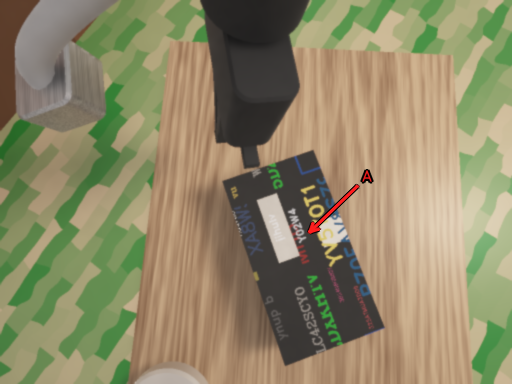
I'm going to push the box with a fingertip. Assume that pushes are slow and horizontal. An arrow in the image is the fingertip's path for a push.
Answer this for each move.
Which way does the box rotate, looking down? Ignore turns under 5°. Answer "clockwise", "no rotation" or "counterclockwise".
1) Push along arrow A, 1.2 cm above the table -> no rotation
